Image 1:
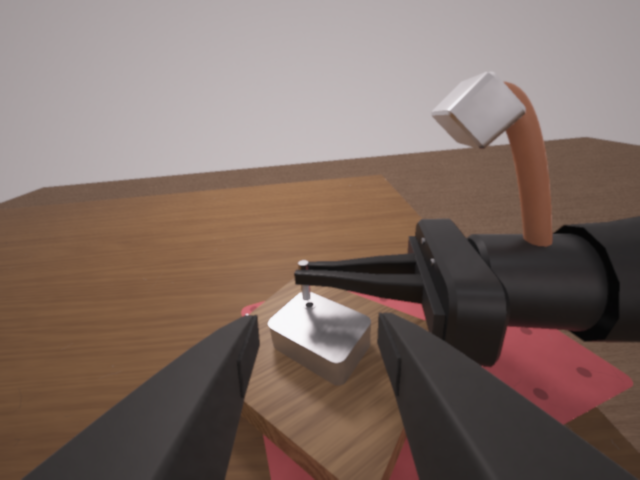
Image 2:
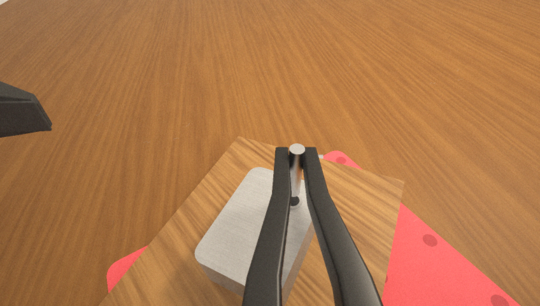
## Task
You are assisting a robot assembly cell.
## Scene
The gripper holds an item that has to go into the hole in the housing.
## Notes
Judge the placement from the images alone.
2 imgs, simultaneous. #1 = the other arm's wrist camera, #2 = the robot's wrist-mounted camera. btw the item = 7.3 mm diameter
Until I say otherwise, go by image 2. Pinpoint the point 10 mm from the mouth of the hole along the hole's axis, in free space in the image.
(292, 189)

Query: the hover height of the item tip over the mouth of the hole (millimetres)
5.6

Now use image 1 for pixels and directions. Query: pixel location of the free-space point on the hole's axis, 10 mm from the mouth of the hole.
(308, 294)

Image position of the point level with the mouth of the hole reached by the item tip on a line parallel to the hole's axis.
(307, 303)

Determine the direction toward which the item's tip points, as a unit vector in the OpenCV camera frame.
[0.07, 0.92, 0.38]

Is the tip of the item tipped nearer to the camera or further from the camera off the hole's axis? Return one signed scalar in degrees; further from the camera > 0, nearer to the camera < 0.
-5.2

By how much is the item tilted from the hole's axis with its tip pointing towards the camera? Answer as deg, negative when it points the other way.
5.2

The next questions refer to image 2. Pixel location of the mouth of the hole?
(292, 200)

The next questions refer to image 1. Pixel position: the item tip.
(306, 298)

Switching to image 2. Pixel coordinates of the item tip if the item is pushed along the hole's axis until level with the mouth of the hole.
(293, 197)

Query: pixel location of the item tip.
(293, 191)

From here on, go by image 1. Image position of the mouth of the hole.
(309, 304)

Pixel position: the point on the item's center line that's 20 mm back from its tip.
(304, 276)

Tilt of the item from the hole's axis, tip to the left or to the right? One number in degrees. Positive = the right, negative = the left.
-1.3

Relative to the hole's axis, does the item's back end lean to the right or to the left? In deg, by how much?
1.3° right

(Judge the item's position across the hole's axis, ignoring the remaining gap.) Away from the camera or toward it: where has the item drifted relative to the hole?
Away from it

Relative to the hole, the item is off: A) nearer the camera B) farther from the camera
B
